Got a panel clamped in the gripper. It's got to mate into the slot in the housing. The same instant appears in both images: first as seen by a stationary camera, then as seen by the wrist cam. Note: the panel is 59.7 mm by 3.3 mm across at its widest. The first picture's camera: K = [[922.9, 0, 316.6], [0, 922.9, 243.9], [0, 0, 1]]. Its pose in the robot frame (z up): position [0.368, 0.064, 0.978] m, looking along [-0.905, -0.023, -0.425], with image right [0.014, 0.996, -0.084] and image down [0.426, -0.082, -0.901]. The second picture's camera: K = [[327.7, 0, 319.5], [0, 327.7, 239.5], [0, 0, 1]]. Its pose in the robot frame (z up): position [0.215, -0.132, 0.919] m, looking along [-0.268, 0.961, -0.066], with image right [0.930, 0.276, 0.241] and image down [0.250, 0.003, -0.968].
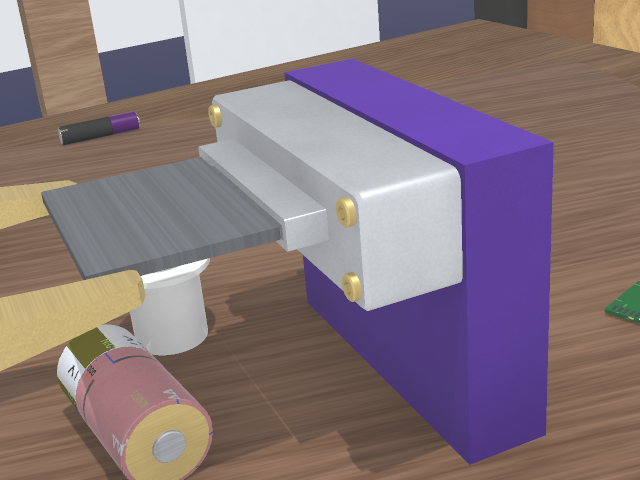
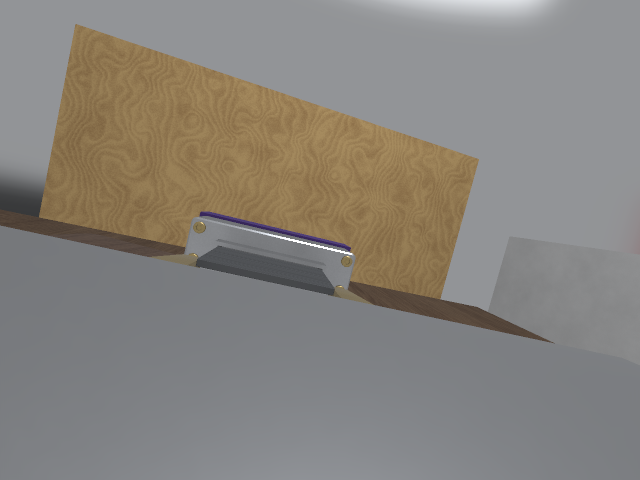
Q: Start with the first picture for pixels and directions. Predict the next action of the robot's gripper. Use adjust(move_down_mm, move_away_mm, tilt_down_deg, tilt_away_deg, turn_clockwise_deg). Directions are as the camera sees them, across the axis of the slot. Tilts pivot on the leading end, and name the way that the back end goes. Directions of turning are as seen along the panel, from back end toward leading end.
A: adjust(0.0, -0.2, 0, 0, 0)
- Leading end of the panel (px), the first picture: (237, 194)
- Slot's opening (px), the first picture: (238, 193)
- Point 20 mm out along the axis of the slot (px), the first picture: (165, 211)
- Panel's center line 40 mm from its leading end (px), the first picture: (86, 229)
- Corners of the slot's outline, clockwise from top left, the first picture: (201, 154), (281, 225), (283, 241), (203, 168)
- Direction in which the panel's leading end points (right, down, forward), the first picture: [0.91, -0.24, 0.35]
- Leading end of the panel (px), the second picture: (270, 261)
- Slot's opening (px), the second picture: (270, 260)
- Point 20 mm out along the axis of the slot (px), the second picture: (269, 267)
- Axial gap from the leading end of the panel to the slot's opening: 0 mm
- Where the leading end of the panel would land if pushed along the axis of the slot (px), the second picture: (270, 260)
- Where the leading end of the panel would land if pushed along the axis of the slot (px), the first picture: (238, 193)
